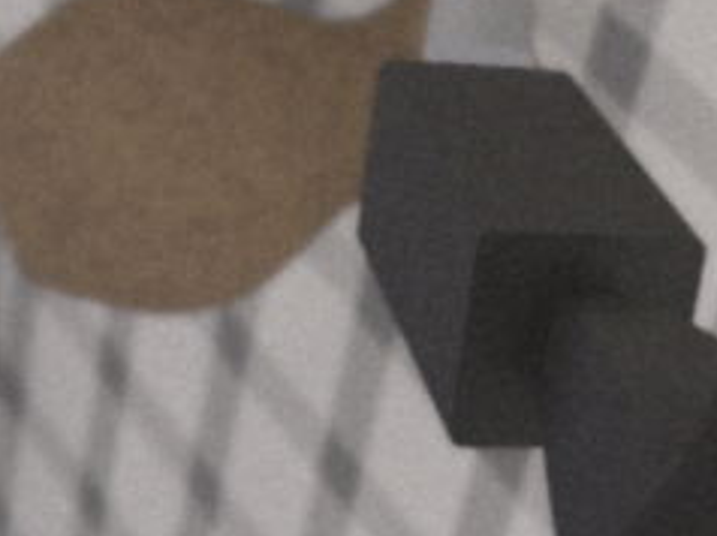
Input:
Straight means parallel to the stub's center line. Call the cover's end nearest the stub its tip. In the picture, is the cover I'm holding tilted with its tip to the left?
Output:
Yes
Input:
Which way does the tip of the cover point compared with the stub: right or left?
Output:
Left
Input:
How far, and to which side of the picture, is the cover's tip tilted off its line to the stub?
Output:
15° to the left
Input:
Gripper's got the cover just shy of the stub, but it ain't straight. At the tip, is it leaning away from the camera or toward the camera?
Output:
Away
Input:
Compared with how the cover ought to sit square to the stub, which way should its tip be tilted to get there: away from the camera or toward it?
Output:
Toward it
